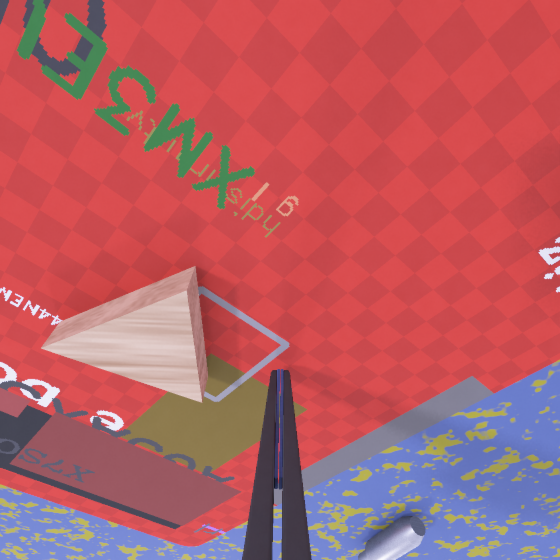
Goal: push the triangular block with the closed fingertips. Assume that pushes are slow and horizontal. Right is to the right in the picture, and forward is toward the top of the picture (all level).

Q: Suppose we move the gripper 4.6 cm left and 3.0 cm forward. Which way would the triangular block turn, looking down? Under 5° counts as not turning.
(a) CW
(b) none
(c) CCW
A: c

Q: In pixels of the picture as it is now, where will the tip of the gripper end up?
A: (132, 307)

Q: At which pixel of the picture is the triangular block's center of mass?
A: (149, 337)

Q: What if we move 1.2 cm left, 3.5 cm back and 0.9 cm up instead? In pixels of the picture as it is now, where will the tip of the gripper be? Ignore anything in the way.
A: (249, 453)

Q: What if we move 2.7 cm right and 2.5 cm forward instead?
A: (364, 323)
